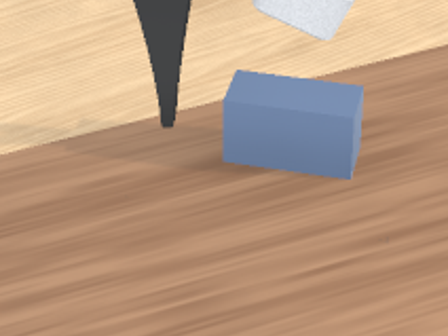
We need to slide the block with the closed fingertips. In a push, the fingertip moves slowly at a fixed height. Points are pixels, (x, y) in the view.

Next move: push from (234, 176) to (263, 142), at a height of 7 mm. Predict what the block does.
It slides, and turns clockwise by about 25° (seen from above).
